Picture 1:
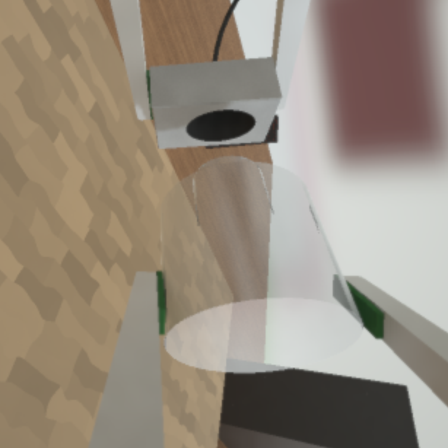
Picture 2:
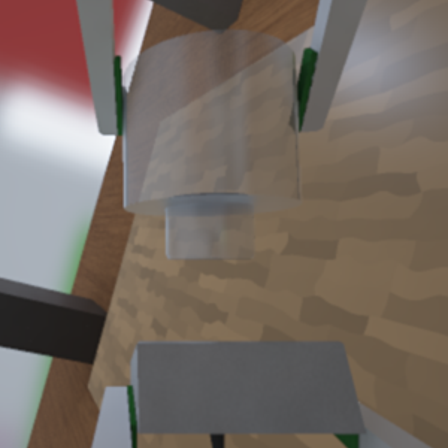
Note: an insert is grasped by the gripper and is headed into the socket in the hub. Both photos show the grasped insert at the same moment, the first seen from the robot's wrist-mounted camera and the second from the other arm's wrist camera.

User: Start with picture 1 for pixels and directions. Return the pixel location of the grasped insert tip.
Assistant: x=226, y=178
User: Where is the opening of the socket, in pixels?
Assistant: x=220, y=126
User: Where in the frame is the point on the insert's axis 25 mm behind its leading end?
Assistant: x=237, y=229
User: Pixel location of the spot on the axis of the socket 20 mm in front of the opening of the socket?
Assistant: x=225, y=165
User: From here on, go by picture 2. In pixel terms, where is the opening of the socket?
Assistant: x=208, y=352
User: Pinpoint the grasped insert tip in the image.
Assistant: x=209, y=258
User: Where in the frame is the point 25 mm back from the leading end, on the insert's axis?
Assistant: x=207, y=185
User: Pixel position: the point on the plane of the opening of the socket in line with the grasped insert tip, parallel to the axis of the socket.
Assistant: x=220, y=348
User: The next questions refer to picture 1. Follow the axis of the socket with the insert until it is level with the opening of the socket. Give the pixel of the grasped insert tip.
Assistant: x=218, y=118
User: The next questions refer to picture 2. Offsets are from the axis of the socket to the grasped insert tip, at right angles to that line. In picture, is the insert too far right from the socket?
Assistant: Yes
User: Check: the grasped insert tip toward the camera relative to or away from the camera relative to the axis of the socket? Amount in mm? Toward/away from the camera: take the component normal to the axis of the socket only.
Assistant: 8.1 mm toward
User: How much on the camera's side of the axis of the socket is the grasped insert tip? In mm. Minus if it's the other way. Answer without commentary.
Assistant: 8.1
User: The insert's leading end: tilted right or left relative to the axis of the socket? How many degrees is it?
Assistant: 5° left
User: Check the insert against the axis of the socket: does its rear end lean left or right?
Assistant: Right
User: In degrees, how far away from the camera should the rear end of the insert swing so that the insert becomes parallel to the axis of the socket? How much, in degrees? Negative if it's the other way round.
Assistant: 21
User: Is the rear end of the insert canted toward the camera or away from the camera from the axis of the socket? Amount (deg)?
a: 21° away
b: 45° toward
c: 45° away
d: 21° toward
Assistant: d
